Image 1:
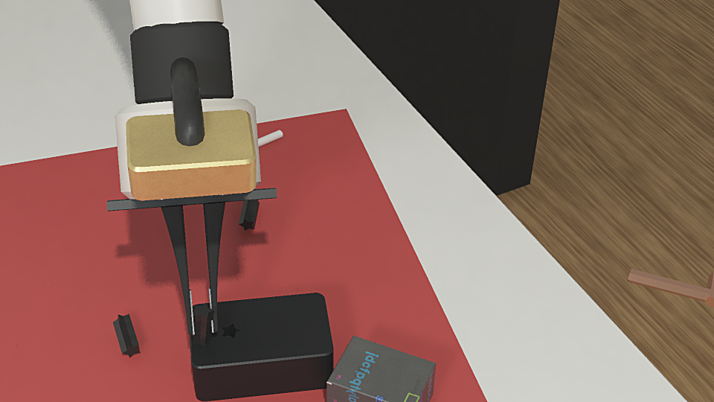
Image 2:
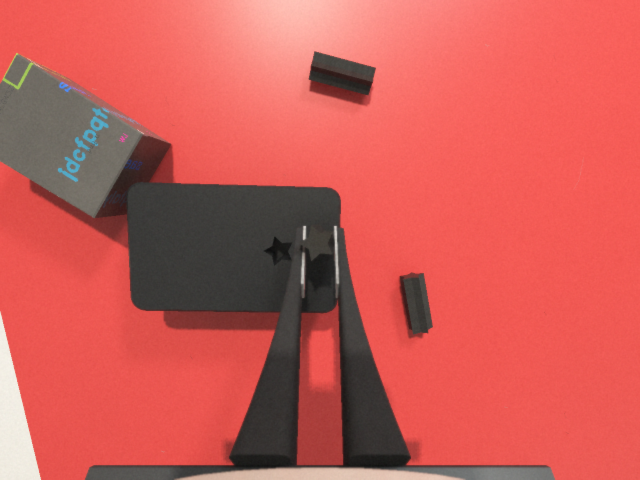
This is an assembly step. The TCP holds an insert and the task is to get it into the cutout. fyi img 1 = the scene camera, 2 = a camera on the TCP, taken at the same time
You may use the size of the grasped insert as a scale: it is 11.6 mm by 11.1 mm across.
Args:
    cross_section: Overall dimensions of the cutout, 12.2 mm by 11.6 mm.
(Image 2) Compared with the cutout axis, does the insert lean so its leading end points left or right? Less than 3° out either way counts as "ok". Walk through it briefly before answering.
Leading end at (323, 238)
20 mm back along its center line: (319, 241)
If it were straight, that would be at (326, 246)
The difference has a component of 7.0 px left
At about 2.92 px/mm, that's 7.0 / 2.92 = 2.4 mm
Its back end leans asin(2.4 / 20) = 7° that way, so its leading end points right
Final answer: right

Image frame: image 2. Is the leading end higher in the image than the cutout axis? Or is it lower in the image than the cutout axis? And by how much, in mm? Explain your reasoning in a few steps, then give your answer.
Leading end at (323, 238), cutout at (279, 251)
Gap along the axis ≈ 0.9 mm
Pushed straight in, it lands at (323, 238)
Its miss has a component of 12.4 px toward the top of the picture
Scale that way ≈ 2.47 px/mm
Offset = 12.4 / 2.47 = 5.0 mm
Final answer: 5.0 mm higher

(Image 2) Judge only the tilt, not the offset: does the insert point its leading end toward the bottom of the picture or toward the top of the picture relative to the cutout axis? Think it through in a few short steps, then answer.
Leading end at (323, 238)
20 mm back along its center line: (319, 241)
If it were straight, that would be at (326, 246)
The difference has a component of 4.4 px toward the top of the picture
At about 2.89 px/mm, that's 4.4 / 2.89 = 1.5 mm
Its back end leans asin(1.5 / 20) = 4° that way, so its leading end points toward the bottom of the picture
Final answer: down

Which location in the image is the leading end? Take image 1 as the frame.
(201, 339)

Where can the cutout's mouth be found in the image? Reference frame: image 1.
(230, 331)

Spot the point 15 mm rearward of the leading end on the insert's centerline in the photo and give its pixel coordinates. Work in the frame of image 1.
(202, 324)

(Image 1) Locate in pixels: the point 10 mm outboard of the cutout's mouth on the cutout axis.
(229, 319)

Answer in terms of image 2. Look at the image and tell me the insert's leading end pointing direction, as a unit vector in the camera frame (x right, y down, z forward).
[0.09, -0.05, 0.99]

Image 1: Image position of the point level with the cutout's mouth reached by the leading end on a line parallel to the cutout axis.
(201, 340)

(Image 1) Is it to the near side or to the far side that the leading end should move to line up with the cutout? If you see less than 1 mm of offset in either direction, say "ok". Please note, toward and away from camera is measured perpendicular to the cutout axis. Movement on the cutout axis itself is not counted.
far side

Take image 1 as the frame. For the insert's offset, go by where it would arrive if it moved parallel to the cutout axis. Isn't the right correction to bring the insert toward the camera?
No
